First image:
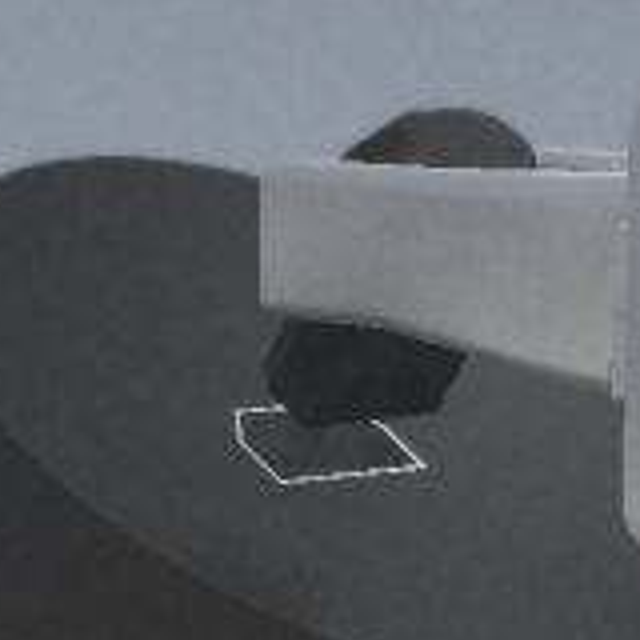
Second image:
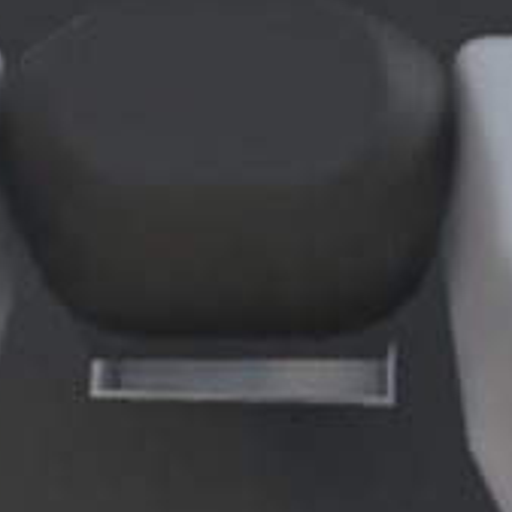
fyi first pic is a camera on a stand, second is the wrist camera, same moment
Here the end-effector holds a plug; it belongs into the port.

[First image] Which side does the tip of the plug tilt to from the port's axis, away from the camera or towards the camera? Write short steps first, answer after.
Tip at (340, 390)
30 mm back along its center line: (458, 159)
If it were straight, that would be at (450, 151)
The difference has a component of 3.6 px towards the camera
At about 3.92 px/mm, that's 3.6 / 3.92 = 0.9 mm
Its tail end leans asin(0.9 / 30) = 2° that way, so its tip points away from the camera
Answer: away
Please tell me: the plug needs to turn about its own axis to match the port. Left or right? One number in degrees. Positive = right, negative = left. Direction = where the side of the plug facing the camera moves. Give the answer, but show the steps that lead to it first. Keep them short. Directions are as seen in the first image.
Across its tip, its midline runs from (310, 358) to (371, 422)
Matched to the port, that would run from (311, 358) to (370, 422)
So it's rolled about 1° right
Answer: -1
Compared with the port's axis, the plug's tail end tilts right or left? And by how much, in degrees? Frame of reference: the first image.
2 degrees right
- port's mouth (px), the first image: (319, 440)
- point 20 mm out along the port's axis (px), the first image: (390, 286)
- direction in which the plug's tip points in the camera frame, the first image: [-0.42, 0.70, 0.58]
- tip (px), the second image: (241, 286)
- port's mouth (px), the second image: (245, 319)
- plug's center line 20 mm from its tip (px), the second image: (230, 181)
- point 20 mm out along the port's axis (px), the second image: (237, 213)
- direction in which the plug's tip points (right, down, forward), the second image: [0.00, 0.33, 0.94]
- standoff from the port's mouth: 6.5 mm
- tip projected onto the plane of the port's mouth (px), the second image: (244, 317)
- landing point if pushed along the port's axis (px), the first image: (318, 440)
